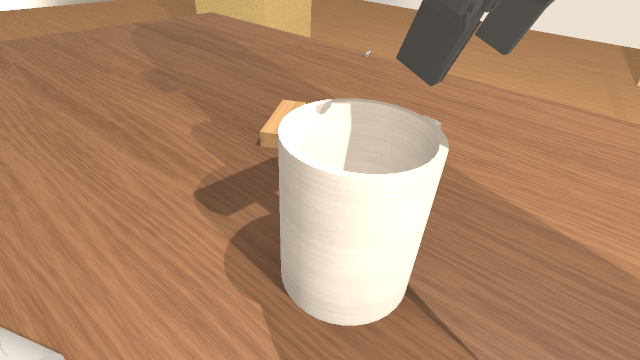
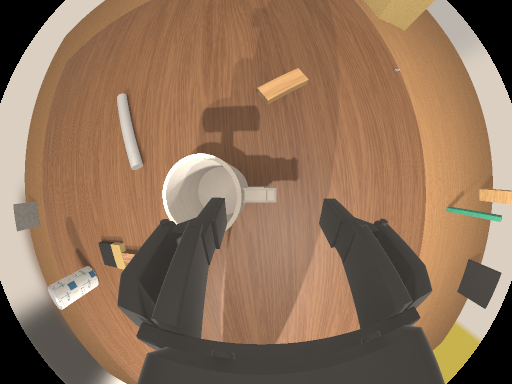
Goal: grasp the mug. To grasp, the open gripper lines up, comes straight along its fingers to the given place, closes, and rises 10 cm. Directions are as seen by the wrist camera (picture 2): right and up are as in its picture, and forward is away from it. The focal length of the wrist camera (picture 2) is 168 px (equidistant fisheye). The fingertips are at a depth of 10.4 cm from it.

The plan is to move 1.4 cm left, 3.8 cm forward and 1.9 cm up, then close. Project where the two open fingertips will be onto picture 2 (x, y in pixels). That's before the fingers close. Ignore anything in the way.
(217, 184) and (289, 184)

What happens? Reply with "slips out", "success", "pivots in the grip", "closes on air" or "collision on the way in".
success
